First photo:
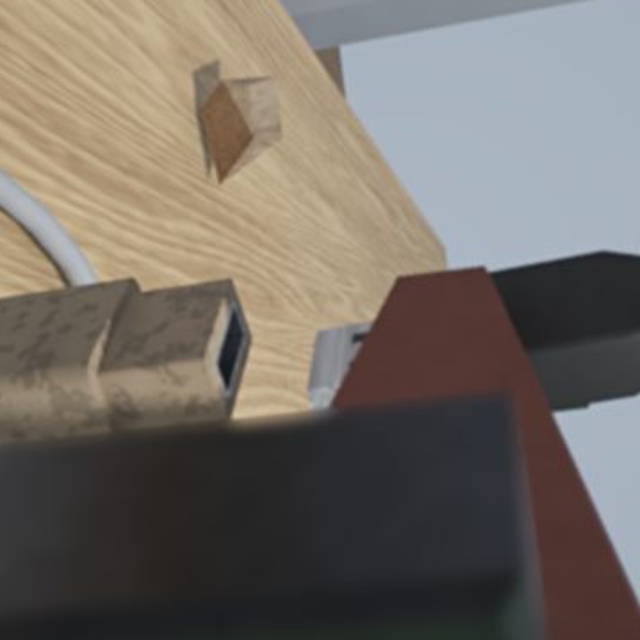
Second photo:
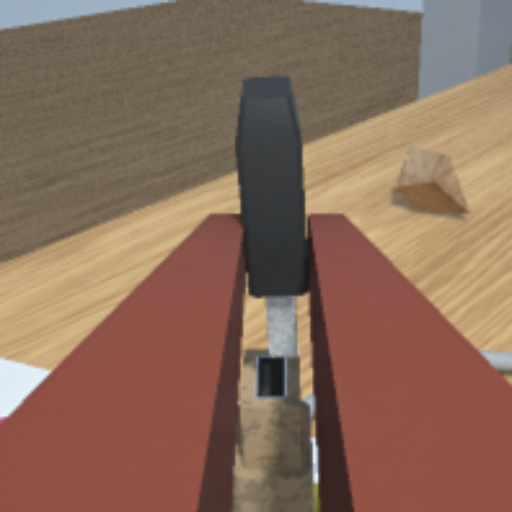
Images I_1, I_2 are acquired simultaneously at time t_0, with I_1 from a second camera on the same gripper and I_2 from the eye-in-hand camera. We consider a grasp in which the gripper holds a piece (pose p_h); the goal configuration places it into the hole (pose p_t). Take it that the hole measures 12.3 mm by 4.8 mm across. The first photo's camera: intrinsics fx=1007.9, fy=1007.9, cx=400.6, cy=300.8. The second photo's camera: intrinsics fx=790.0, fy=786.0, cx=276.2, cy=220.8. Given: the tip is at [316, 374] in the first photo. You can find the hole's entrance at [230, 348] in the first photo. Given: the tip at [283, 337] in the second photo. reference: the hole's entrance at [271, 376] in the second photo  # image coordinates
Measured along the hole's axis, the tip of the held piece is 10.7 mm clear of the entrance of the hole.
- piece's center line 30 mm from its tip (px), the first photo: [569, 329]
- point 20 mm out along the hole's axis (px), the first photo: [390, 325]
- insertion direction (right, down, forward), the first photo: [-0.98, 0.14, 0.14]
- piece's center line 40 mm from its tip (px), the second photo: [266, 97]
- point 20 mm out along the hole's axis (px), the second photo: [268, 274]
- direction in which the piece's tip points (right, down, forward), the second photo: [0.06, 0.92, 0.39]
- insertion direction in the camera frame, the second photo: [0.02, 0.92, 0.40]
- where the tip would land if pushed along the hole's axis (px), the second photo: [285, 391]
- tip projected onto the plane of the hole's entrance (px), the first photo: [229, 386]
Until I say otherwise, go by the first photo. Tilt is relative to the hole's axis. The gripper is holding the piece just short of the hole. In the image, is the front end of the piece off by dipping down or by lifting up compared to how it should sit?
down
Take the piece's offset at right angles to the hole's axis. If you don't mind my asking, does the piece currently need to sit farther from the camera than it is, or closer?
farther
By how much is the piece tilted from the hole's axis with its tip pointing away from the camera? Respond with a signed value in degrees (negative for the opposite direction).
1
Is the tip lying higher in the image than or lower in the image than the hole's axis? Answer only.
lower
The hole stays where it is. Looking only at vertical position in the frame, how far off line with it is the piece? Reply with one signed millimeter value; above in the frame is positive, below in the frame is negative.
-4.5 mm
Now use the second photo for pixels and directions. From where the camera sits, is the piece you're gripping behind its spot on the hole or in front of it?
In front
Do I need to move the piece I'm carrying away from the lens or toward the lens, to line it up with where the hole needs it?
I need to move it away from the lens.
